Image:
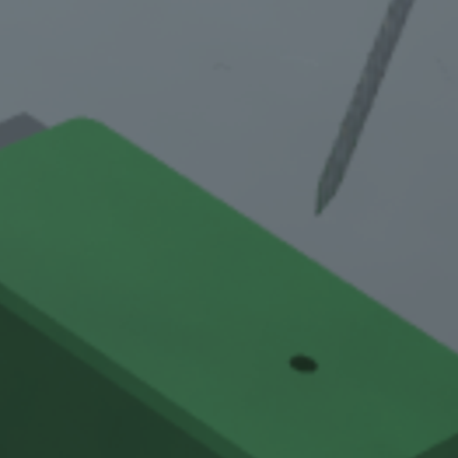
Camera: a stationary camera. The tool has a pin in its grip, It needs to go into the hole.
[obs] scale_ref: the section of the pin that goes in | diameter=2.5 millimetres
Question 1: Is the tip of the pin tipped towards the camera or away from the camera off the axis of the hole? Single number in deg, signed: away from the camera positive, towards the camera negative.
-13

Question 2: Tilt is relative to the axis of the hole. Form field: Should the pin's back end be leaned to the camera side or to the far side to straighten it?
The back end should be leaned 13° to the camera side.

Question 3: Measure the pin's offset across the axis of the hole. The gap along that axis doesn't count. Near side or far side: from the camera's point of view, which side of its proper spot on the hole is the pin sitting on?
Far side

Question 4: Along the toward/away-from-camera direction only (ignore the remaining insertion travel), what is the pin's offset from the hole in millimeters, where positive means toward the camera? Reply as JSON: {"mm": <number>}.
{"mm": -4}

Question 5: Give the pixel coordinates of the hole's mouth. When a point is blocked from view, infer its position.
[303, 364]

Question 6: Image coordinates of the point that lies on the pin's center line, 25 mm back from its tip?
[393, 23]

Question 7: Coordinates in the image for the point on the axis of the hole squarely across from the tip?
[332, 239]

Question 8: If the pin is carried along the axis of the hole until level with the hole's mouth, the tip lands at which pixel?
[288, 339]

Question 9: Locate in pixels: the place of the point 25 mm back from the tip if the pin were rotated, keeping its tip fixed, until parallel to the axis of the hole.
[358, 32]

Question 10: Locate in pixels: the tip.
[316, 215]

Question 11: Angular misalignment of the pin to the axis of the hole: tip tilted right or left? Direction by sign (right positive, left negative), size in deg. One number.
-8

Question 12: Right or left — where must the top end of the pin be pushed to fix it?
It must be pushed to the left.

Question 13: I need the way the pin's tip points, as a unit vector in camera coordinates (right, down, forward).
[-0.34, 0.87, 0.37]
